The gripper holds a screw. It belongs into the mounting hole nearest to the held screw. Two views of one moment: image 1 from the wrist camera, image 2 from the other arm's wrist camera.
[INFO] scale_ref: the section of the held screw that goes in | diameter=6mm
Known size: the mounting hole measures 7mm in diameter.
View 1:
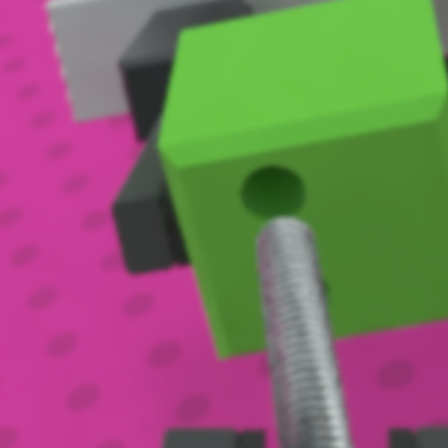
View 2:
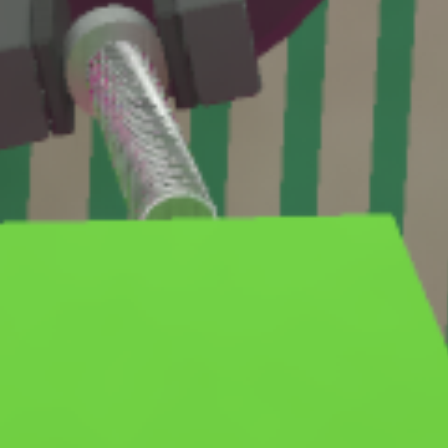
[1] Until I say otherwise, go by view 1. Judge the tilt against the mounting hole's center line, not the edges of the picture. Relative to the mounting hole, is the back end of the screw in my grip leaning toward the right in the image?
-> Yes
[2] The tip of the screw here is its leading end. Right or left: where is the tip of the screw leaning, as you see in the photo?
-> left
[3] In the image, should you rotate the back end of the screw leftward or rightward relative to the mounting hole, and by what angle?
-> Leftward, 6°
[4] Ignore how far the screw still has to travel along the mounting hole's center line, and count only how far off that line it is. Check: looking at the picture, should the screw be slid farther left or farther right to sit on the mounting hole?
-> Farther left
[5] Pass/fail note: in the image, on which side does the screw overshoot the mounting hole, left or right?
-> Right
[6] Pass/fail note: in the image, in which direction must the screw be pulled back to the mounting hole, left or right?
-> Left
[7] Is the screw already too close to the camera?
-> Yes
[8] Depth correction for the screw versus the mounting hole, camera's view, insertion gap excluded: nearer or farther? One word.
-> farther
